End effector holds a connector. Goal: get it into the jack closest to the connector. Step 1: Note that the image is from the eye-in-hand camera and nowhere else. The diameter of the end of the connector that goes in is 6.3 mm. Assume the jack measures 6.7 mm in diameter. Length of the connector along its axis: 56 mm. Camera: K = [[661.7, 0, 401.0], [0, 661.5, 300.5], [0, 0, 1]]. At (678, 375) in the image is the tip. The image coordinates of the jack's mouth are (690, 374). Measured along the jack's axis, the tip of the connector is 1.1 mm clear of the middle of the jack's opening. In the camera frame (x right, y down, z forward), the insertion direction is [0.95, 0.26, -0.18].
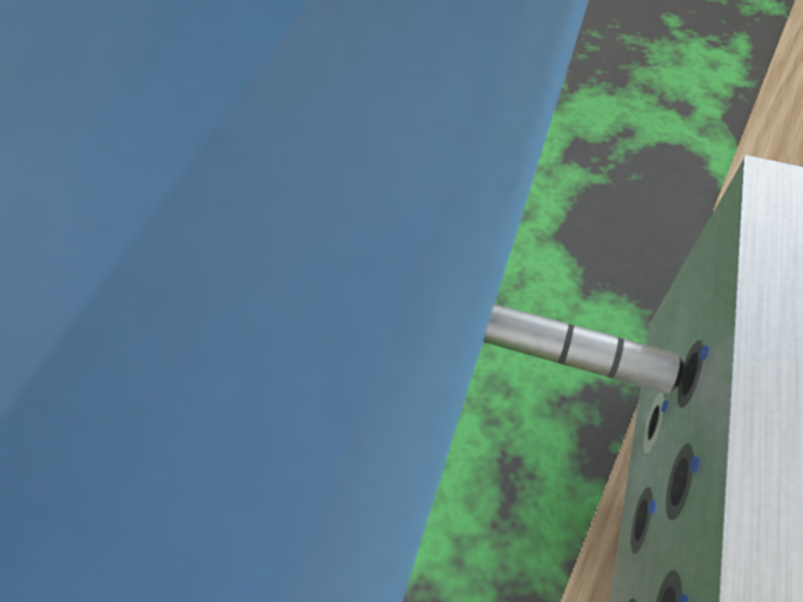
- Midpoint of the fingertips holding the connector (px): (429, 321)
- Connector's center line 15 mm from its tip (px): (578, 347)
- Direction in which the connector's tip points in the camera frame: [0.95, 0.26, -0.18]
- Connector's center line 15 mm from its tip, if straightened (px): (578, 347)
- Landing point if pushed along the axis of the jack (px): (685, 377)
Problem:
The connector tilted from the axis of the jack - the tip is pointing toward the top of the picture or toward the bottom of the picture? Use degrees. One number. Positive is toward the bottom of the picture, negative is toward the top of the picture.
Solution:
0
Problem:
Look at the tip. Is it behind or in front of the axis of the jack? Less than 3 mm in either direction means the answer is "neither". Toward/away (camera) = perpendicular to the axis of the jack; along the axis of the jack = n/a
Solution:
neither
